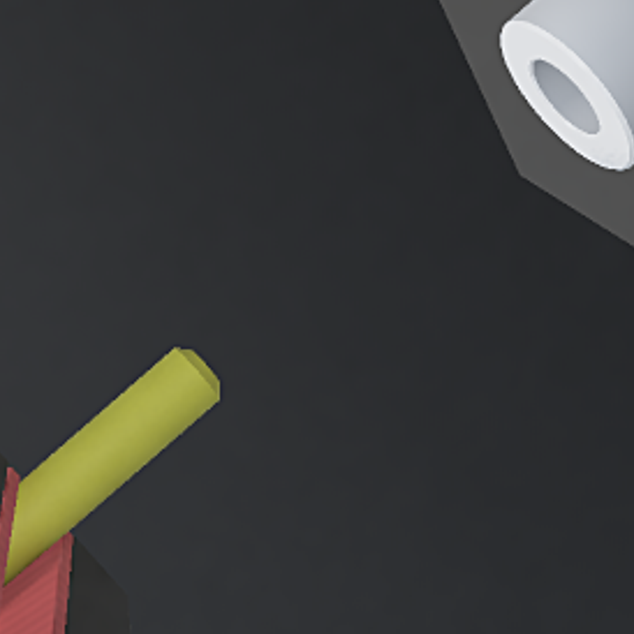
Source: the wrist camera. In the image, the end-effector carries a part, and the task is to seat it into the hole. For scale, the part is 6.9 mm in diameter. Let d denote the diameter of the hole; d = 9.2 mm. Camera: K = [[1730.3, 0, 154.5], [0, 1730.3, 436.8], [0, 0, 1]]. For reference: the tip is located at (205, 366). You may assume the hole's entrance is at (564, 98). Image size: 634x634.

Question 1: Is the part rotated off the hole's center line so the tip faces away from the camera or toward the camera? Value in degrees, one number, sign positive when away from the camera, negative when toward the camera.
0
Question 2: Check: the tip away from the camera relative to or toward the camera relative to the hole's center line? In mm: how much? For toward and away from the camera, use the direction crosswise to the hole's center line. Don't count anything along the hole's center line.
9 mm away
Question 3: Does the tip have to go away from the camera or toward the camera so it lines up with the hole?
Toward
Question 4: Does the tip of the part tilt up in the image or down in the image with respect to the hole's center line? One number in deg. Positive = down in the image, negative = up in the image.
0
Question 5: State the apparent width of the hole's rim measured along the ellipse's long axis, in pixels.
95
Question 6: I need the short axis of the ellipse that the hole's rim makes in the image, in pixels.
33
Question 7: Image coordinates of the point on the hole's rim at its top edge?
(532, 62)
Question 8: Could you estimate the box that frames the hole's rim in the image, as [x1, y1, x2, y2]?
[530, 61, 598, 135]
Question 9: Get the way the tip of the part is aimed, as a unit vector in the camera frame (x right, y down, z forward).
[0.75, -0.66, 0.04]
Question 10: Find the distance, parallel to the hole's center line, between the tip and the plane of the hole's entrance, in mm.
42 mm
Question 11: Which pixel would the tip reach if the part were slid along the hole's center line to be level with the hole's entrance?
(520, 93)
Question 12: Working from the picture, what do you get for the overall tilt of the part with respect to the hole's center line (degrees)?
0
